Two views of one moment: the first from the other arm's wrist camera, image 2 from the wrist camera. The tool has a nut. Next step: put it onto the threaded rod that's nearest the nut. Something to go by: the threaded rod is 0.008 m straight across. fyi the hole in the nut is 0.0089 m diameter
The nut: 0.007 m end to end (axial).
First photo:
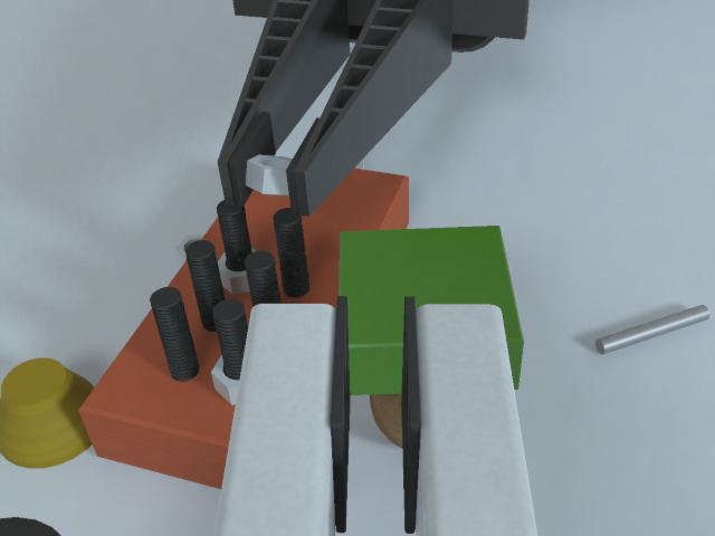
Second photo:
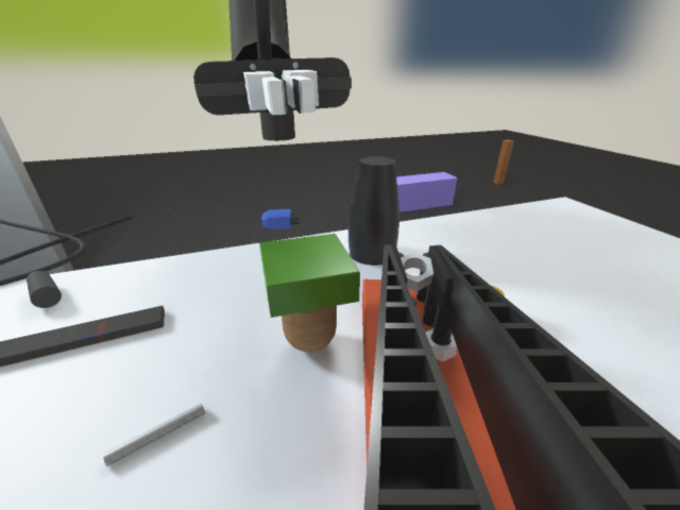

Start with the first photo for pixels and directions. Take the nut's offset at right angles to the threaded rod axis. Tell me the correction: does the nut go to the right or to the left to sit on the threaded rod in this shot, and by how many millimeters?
To the right, 3 millimeters

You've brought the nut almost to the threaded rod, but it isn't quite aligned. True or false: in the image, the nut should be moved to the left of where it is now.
False

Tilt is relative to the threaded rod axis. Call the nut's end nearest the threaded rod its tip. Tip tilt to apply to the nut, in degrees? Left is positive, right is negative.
-13°

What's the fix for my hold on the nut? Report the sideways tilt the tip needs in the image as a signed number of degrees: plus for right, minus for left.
13°

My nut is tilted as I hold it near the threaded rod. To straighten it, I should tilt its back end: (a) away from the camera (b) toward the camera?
b

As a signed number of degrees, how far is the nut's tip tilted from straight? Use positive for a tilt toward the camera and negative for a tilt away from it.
+17°

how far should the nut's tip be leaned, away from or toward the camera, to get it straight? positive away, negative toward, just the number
+17°

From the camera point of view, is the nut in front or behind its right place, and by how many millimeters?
In front, 1 mm

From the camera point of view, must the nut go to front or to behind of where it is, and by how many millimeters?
To behind, 1 mm

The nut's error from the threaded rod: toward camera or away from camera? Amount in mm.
Toward camera, 1 mm.
